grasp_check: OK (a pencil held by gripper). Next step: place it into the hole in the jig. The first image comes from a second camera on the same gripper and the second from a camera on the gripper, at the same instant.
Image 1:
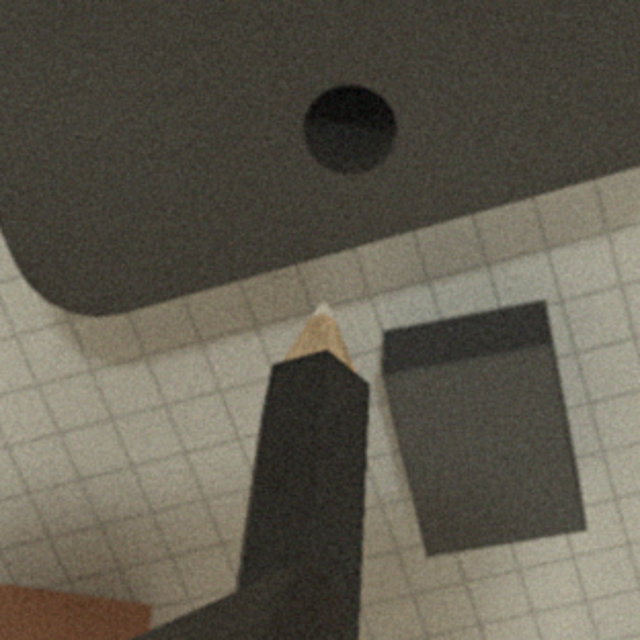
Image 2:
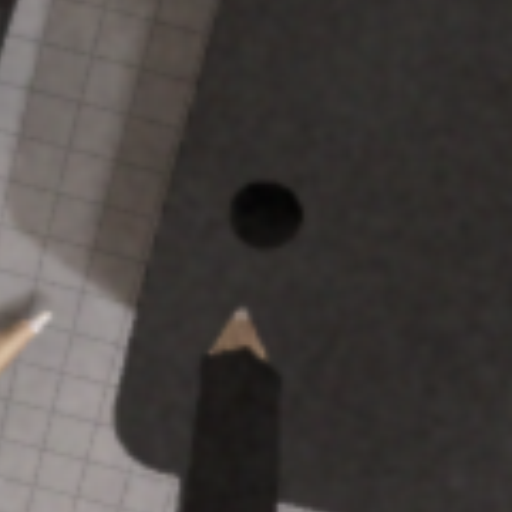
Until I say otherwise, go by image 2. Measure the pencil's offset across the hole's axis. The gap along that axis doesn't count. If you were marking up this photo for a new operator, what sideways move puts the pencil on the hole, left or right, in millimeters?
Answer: Right, 2.4 mm

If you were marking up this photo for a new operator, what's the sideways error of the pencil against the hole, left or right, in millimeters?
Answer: Left, 2.4 mm

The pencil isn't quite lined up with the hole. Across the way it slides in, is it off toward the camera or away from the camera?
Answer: toward

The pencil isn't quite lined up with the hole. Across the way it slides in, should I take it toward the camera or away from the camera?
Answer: away
